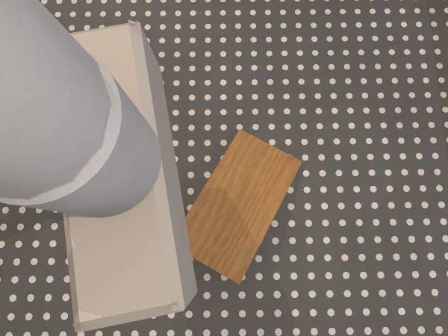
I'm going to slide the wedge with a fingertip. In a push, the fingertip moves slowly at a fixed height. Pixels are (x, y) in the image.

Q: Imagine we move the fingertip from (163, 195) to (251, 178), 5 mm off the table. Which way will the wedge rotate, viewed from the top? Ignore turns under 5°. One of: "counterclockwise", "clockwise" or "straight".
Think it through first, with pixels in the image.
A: In the image, it goes mostly right.
The center of mass is at (231, 216).
The push's line passes above the center of mass.
Pushing right, above the center of mass, turns it clockwise.
Answer: clockwise
